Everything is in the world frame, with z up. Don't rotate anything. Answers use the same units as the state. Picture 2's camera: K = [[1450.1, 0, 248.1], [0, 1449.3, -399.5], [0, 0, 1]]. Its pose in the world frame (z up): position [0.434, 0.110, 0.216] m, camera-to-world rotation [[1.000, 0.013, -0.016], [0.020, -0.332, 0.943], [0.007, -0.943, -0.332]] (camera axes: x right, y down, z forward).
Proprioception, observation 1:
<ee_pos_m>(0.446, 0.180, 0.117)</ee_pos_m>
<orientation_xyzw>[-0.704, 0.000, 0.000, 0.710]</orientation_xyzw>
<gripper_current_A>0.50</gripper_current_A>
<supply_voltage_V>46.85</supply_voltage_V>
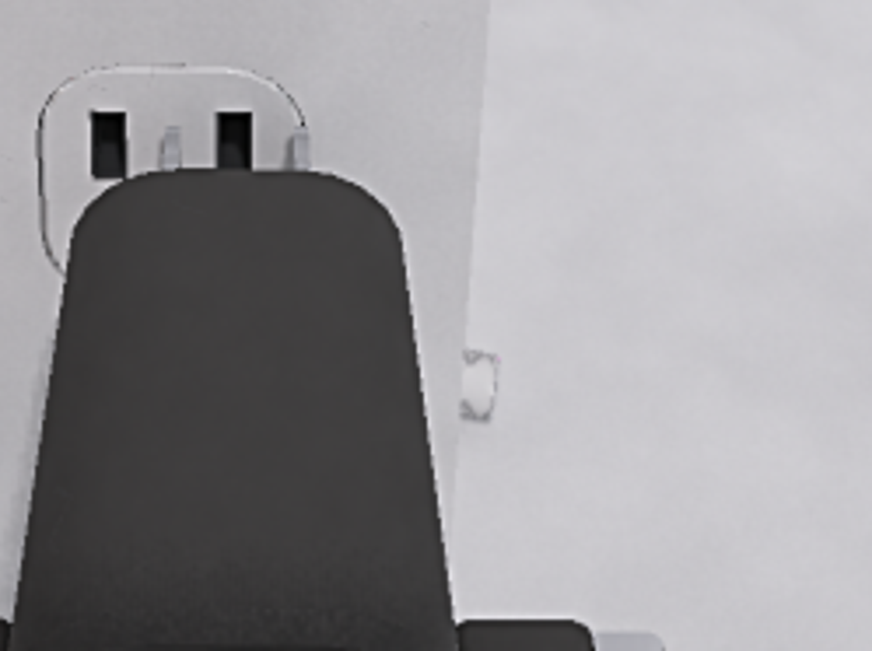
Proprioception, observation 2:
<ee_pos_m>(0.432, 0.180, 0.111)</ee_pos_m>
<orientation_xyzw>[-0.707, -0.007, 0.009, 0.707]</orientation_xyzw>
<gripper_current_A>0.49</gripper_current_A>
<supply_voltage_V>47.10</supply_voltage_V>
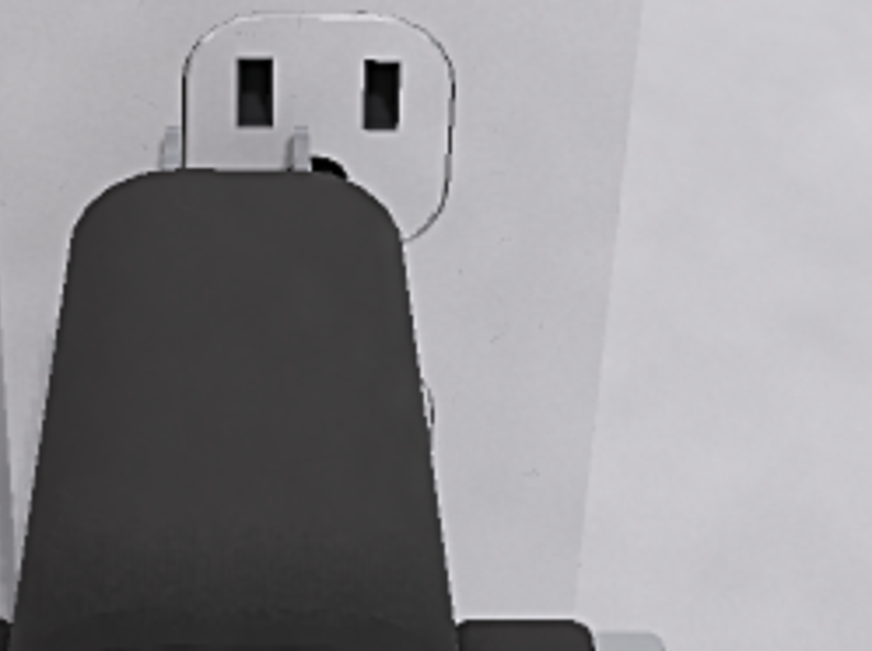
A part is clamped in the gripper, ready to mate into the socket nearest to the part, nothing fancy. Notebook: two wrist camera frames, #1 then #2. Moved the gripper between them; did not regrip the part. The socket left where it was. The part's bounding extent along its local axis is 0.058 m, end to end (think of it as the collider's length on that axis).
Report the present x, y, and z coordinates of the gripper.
(0.432, 0.180, 0.111)

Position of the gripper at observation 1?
(0.446, 0.180, 0.117)

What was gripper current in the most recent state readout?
0.49 A
